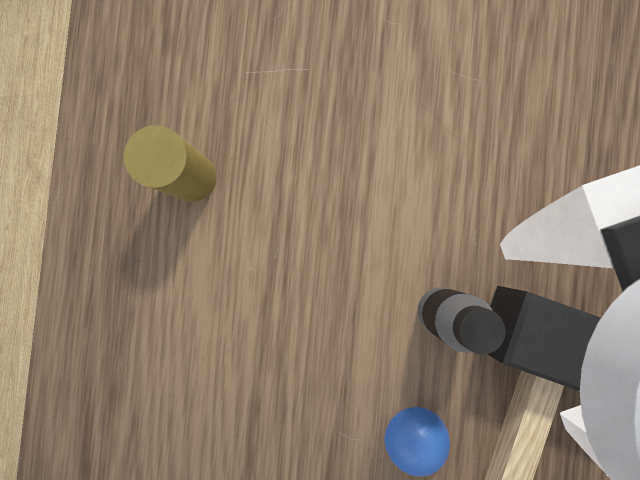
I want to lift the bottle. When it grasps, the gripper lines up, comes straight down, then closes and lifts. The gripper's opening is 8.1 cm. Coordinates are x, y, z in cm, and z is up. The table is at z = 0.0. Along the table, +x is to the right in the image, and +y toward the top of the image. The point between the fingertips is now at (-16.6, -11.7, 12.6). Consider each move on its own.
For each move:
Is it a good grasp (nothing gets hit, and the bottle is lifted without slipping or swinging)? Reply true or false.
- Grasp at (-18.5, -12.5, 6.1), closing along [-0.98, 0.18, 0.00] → true
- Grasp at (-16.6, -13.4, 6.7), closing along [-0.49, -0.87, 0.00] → false
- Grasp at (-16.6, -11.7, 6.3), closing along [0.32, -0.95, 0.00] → false
